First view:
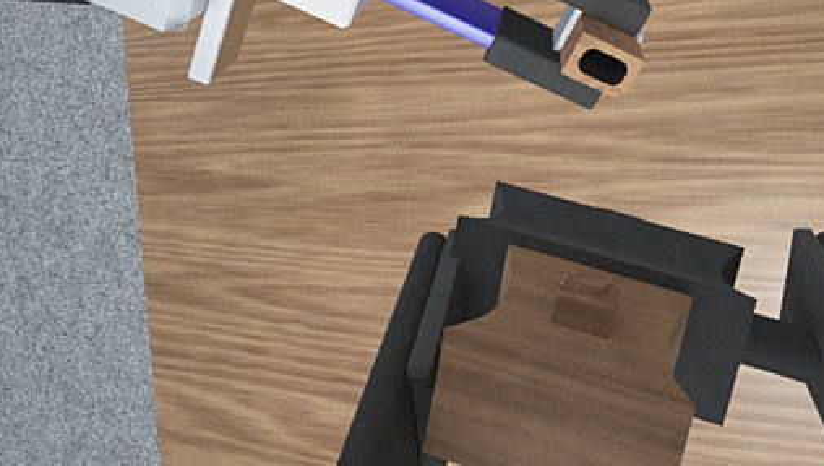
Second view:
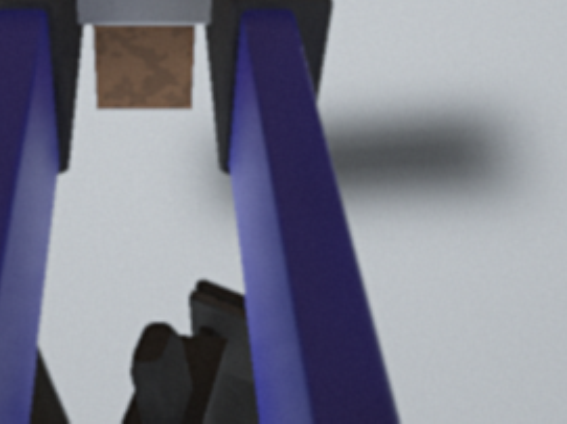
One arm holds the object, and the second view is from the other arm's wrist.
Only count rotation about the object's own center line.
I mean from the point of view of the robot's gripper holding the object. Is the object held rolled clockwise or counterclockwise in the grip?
Clockwise
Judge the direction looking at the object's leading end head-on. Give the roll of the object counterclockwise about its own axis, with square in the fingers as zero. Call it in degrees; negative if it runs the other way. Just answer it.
+12
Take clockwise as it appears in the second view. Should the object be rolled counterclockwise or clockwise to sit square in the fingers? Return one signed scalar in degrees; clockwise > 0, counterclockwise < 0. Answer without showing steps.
+12
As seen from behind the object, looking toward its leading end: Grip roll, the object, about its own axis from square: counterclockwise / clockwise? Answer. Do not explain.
Clockwise
